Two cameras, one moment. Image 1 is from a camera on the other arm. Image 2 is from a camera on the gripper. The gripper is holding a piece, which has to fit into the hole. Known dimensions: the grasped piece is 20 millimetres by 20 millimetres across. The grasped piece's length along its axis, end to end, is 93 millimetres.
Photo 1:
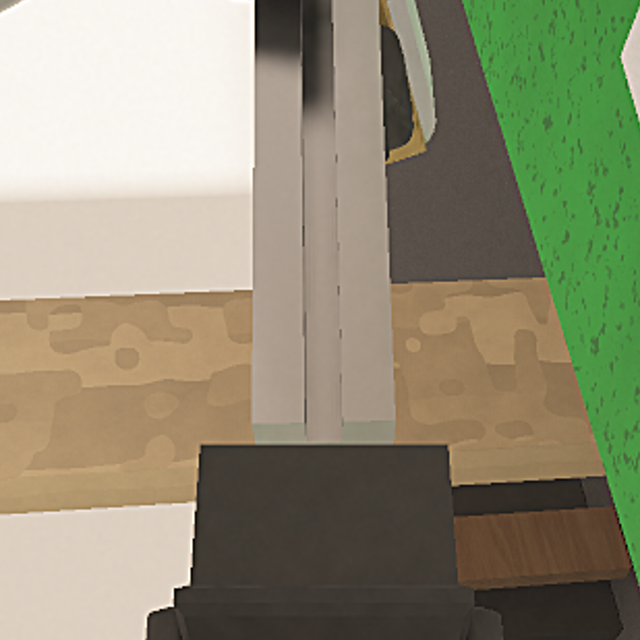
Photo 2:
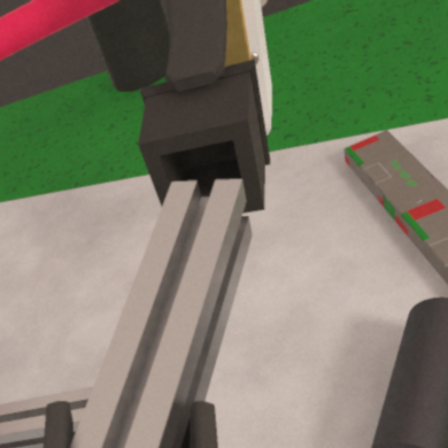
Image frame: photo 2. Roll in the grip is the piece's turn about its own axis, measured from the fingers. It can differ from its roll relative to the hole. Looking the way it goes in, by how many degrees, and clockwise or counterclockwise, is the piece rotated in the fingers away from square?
It's rotated 18.9° counterclockwise away from square.
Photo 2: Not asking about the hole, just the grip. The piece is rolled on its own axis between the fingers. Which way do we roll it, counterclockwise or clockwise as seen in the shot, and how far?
Clockwise, 18.9°
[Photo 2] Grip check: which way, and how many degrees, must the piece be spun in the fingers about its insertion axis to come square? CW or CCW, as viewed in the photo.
CW 18.9°
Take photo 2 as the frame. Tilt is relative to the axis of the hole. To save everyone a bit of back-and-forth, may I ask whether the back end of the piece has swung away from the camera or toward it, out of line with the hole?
Away
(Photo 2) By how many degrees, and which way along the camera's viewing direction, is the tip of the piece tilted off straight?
2.2° toward the camera
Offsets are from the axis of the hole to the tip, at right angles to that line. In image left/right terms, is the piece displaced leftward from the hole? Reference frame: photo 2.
No
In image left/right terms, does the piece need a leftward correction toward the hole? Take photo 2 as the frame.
Yes
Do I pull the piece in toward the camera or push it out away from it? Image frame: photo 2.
Push it out away from the camera, 1 mm.
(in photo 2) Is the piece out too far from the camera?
No
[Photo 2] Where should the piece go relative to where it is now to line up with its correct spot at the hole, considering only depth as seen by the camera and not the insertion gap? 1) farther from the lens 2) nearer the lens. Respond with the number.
1
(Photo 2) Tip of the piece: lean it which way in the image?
Left
